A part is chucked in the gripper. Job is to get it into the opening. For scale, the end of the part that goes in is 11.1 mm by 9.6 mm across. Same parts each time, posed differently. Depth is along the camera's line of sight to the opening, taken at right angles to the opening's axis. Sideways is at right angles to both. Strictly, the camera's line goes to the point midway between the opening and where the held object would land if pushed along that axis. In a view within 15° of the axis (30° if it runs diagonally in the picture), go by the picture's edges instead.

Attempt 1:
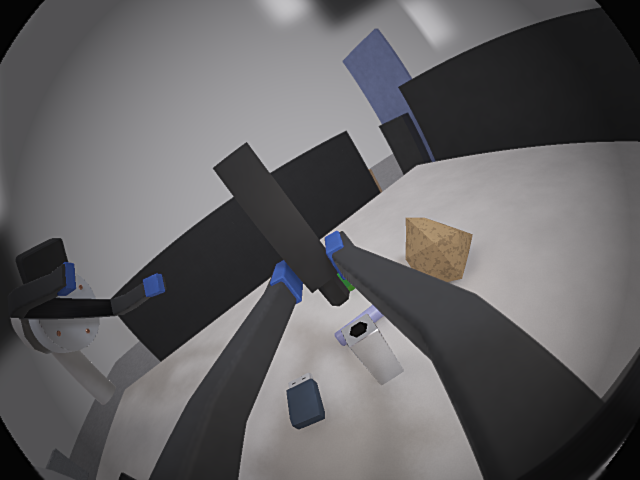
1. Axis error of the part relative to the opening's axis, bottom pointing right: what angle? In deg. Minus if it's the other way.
4
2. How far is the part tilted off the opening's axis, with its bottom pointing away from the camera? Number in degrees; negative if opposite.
-4
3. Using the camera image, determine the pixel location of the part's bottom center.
(341, 299)

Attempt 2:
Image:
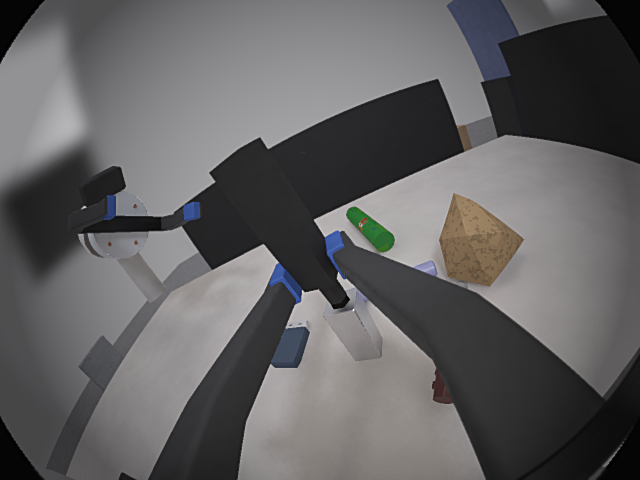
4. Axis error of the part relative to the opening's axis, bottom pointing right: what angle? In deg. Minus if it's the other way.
5
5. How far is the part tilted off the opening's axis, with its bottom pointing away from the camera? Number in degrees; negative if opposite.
4
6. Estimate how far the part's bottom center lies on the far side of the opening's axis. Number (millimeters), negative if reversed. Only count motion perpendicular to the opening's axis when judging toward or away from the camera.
-1.5
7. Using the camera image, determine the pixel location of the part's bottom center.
(337, 296)

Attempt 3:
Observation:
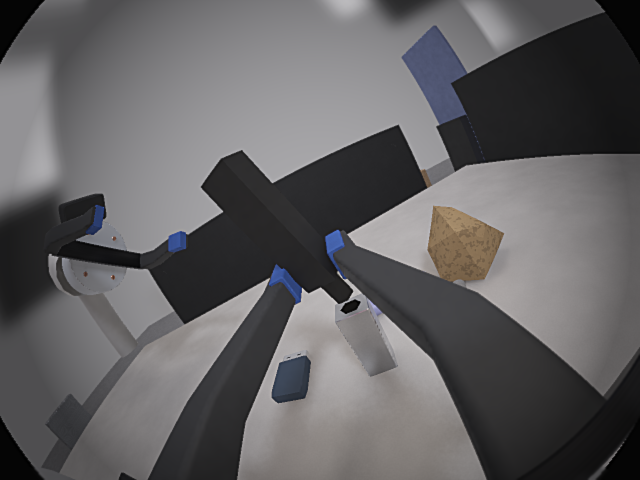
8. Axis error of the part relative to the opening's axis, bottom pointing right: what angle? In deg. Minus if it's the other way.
14
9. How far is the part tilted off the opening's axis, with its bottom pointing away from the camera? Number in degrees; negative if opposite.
4
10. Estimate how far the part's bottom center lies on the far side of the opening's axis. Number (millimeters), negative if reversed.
-0.1
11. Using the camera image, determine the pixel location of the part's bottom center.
(344, 295)

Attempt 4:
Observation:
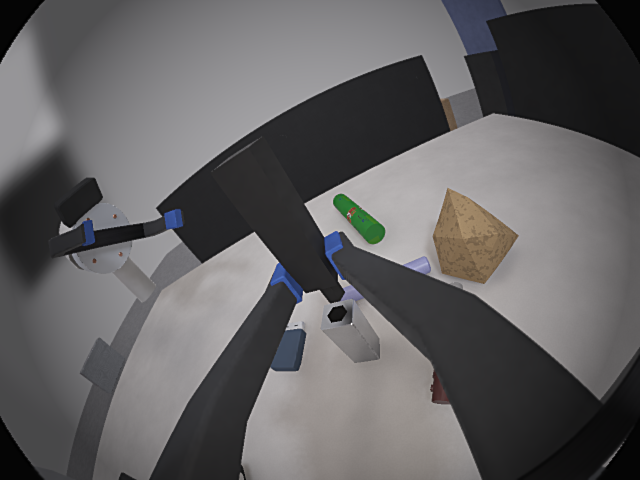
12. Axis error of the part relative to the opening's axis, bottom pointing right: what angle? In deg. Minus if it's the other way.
0
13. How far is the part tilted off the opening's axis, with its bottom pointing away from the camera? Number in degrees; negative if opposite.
3
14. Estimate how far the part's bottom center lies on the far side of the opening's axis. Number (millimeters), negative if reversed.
4.4
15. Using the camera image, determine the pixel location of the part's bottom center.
(335, 295)

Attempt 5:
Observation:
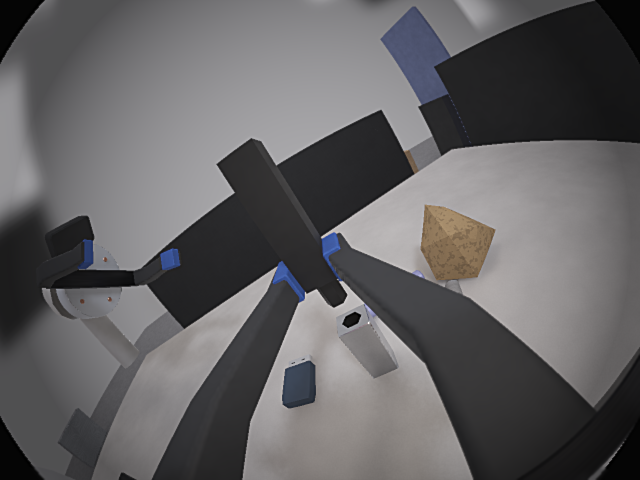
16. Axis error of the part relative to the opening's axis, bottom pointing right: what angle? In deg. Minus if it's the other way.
0
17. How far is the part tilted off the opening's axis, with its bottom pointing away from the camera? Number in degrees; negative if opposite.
0
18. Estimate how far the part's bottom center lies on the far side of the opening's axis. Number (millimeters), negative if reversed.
0.0
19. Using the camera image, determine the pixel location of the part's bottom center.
(337, 300)

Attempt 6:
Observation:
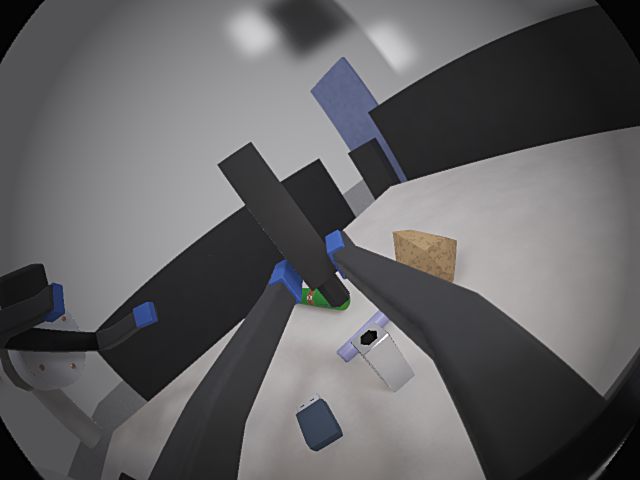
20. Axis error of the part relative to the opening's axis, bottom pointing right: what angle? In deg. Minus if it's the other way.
2
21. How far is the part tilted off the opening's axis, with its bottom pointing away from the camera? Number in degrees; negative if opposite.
-5
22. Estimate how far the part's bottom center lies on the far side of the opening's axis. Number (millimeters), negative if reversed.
0.0
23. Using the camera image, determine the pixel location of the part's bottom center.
(341, 300)

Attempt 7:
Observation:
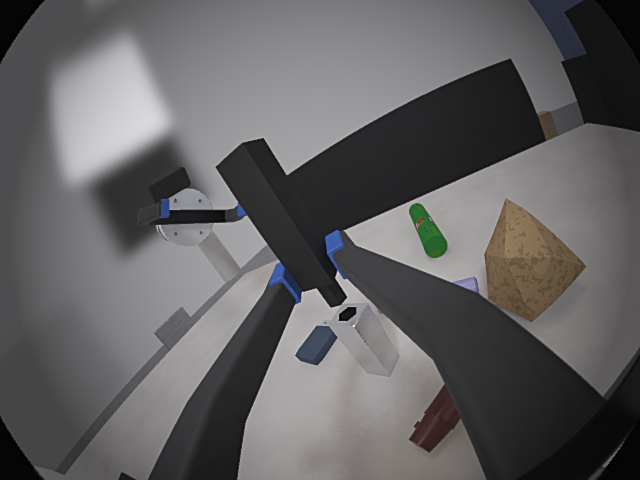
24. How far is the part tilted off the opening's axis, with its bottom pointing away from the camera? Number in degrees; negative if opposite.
4
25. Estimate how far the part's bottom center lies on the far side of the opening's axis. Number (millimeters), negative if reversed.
0.1
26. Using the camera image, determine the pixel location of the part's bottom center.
(337, 300)
